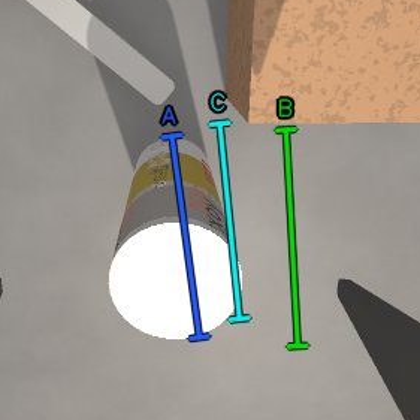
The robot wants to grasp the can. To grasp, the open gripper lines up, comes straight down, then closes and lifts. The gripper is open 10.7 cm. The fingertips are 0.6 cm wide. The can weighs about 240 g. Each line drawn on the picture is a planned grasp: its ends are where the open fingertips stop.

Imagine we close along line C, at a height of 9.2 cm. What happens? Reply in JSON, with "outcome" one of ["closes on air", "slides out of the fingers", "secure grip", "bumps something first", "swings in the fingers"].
{"outcome": "slides out of the fingers"}
